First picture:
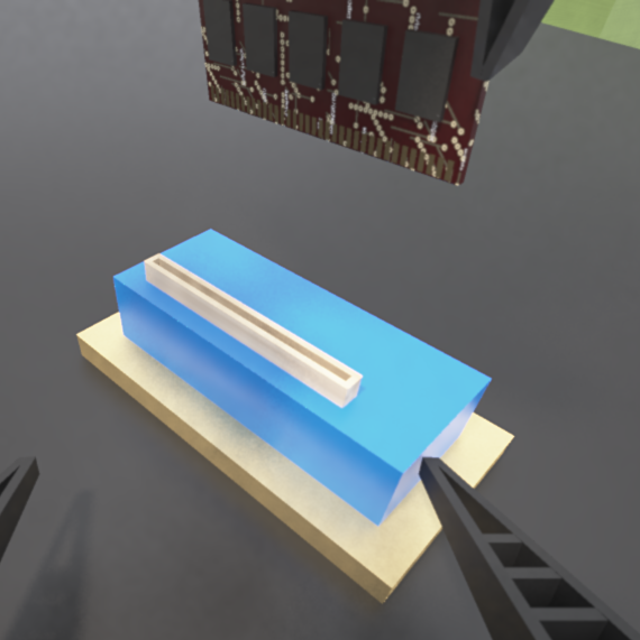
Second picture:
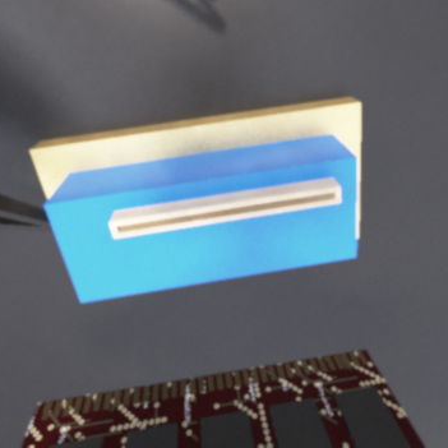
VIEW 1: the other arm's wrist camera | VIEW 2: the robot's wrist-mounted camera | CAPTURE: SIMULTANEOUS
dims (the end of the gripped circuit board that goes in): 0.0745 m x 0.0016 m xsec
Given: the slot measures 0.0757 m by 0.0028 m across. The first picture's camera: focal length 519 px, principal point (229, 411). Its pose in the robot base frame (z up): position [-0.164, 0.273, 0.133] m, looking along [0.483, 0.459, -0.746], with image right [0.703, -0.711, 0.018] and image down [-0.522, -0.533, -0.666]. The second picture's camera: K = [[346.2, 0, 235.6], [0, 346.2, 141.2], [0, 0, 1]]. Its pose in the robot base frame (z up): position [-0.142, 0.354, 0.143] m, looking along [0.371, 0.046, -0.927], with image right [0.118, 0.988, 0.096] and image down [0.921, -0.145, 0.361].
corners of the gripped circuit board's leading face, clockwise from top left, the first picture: (212, 102), (217, 100), (456, 181), (450, 184)
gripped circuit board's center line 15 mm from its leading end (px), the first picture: (316, 56)
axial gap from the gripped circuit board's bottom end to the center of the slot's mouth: 47 mm
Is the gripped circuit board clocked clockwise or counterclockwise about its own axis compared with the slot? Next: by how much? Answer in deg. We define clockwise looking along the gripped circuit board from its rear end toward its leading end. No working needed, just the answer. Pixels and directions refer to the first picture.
6.2° clockwise
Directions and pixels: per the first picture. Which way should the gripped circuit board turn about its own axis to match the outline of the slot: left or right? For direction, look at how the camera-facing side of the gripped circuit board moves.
right
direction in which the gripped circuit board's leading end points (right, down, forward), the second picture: [-0.16, -0.27, 0.95]
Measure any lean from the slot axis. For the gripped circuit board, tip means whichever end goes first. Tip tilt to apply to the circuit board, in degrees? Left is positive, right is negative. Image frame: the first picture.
+6.2°
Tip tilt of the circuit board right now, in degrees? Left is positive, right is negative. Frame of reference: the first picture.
-6.2°
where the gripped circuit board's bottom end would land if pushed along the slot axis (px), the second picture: (208, 245)
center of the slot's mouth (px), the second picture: (228, 212)
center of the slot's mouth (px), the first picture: (240, 312)
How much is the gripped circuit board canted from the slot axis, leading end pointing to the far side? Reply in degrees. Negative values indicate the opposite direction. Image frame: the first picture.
1.0
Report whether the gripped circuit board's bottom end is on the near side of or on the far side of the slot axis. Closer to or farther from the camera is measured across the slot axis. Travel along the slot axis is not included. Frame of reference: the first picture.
far side
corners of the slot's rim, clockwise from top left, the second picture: (117, 226), (334, 192), (334, 199), (119, 233)
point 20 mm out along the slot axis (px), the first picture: (243, 249)
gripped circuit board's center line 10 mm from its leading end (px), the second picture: (218, 421)
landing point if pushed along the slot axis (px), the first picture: (291, 307)
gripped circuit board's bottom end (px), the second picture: (213, 376)
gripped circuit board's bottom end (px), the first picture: (313, 135)
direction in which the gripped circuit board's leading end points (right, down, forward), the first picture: [0.09, 0.66, 0.75]
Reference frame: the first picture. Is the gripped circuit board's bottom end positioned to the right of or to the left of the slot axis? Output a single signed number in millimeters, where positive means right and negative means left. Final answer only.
14
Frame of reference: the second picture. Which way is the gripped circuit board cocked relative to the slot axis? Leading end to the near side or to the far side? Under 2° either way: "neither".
far side
